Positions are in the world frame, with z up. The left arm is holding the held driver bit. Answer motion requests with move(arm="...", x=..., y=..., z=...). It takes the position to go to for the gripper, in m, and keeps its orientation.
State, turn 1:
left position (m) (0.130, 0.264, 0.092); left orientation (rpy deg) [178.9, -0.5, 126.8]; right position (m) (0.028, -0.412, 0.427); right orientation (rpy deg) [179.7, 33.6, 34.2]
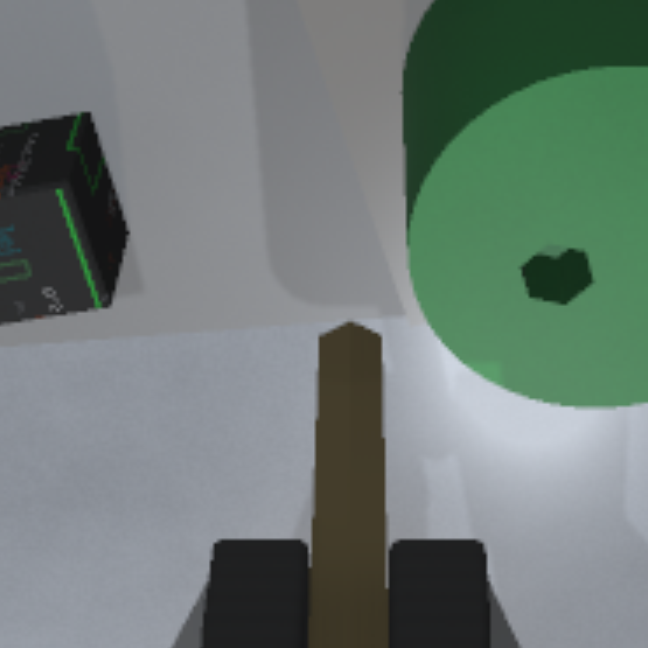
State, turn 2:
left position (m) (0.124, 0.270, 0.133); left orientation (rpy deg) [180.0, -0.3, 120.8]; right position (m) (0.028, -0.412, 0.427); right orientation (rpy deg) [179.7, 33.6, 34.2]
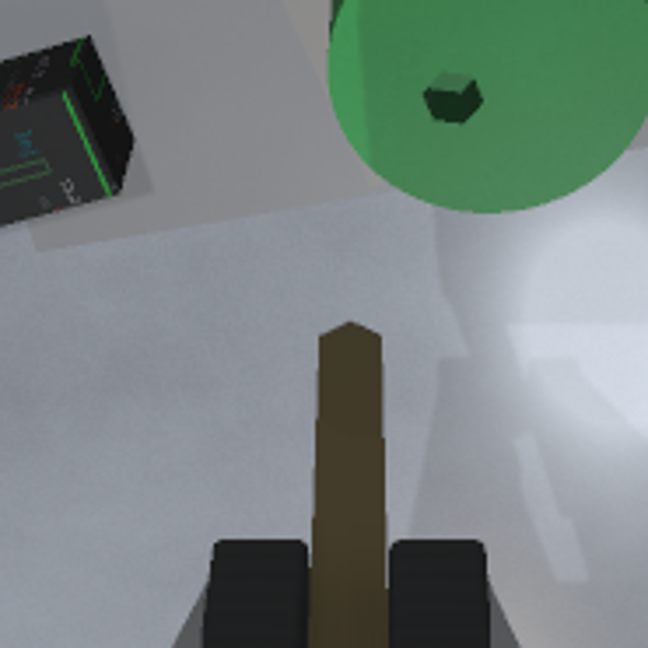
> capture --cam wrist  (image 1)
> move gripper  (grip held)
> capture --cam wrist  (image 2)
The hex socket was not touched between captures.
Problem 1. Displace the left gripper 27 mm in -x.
move(arm="left", x=0.097, y=0.270, z=0.133)
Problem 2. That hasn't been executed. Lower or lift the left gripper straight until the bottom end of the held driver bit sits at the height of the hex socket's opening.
move(arm="left", x=0.124, y=0.270, z=0.089)
